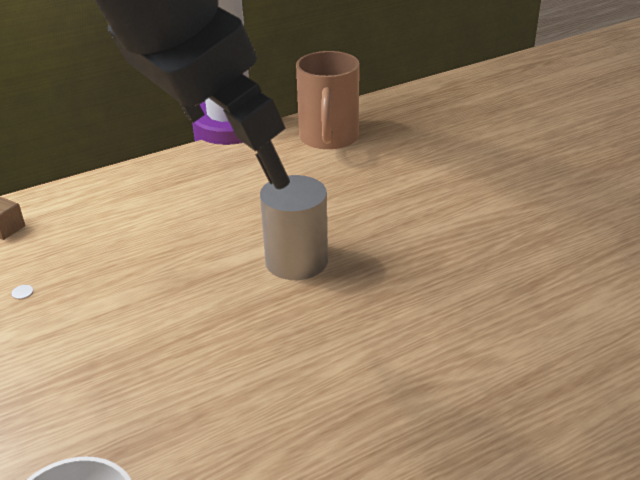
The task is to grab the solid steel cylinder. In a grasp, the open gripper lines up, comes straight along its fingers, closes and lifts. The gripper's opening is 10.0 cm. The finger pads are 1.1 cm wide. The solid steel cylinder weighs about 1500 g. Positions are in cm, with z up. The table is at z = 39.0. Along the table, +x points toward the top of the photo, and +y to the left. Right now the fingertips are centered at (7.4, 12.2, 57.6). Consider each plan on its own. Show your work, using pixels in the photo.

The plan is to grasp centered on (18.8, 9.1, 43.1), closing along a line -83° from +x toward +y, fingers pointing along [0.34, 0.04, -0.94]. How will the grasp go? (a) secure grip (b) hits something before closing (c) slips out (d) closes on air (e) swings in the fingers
Open fingertips: (239, 231) and (351, 221)
Their height above the table: 4.1 cm
Way in: clear.
The fingers overlap it by 3.8 cm from their tips.
Width at the pads: 5.7 cm
Once gripped, the pads press on it head-on.
Weight: about 1500 g
Center of mass: (295, 227)
The pads can hold that.
Answer: a

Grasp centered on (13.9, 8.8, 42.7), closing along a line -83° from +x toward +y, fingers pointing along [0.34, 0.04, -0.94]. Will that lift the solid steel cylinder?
Open fingertips: (237, 268) and (356, 257)
Their height above the table: 3.7 cm
Way in: clear.
Between the pads: nothing. They close 1.9 cm to the side of it.
Answer: No

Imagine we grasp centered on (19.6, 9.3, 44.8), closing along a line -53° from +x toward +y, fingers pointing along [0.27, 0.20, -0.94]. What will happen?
Open fingertips: (244, 224) and (337, 185)
Their height above the table: 5.8 cm
Way in: clear.
The fingers overlap it by 1.9 cm from their tips.
Width at the pads: 5.7 cm
Once gripped, the pads press on it head-on.
Weight: about 1500 g
Center of mass: (295, 227)
The pads can hold that.
Answer: It's held firmly, and lifts cleanly.

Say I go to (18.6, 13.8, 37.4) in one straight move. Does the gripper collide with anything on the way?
Path of the gripper's tip: (235, 147) to (246, 277)
Height above the table: 18.6 cm to -1.6 cm
After 21.2 cm, a finger hits the table at (275, 306).
Answer: Yes.

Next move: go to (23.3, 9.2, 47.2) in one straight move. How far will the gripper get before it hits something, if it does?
Path of the gripper's tip: (235, 147) to (293, 160)
Height above the table: 18.6 cm to 8.2 cm
Nothing is in the way.
Answer: All the way
